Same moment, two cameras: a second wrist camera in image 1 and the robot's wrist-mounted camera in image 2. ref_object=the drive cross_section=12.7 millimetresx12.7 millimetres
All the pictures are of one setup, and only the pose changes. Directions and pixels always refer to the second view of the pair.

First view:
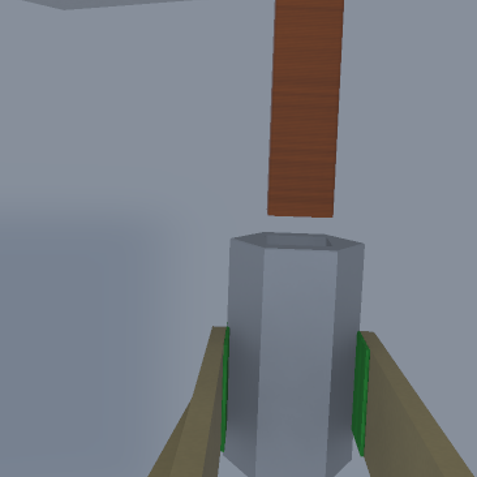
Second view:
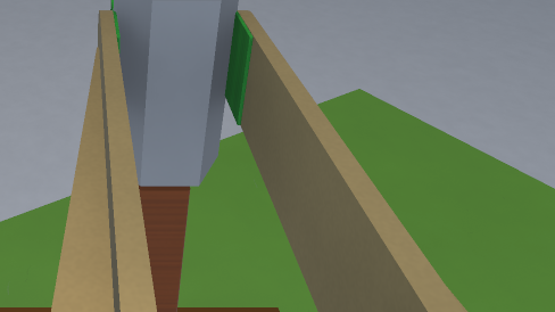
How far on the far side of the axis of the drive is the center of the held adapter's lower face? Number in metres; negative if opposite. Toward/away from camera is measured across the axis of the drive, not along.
0.000
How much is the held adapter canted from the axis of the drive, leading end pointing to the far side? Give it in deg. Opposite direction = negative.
0

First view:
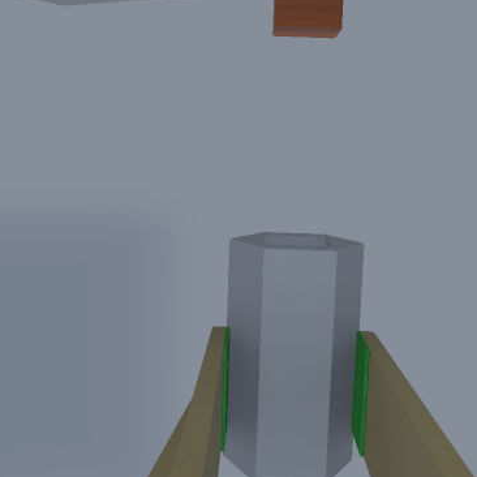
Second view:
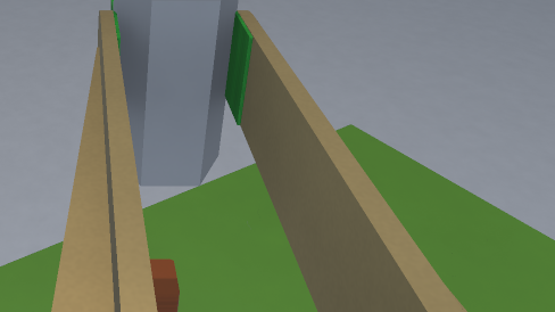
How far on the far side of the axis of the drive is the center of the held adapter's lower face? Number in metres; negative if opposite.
0.000
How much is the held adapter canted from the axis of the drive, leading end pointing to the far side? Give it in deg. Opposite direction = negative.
0
